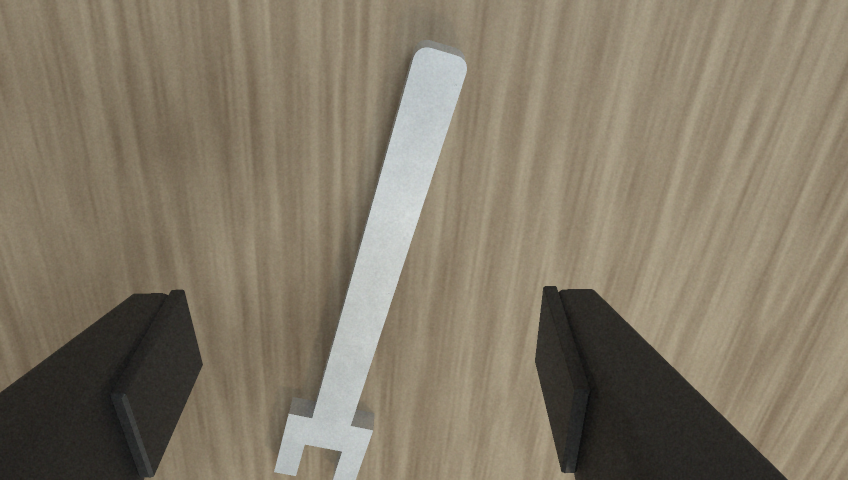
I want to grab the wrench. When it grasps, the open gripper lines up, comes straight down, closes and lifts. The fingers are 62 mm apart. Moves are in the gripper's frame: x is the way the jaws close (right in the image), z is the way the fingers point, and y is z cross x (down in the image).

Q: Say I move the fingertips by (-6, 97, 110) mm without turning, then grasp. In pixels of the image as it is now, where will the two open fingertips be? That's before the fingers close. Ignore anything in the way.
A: (308, 342) and (458, 341)

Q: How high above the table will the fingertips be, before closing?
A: 4 mm

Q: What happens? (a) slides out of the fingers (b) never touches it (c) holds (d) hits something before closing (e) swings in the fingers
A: c
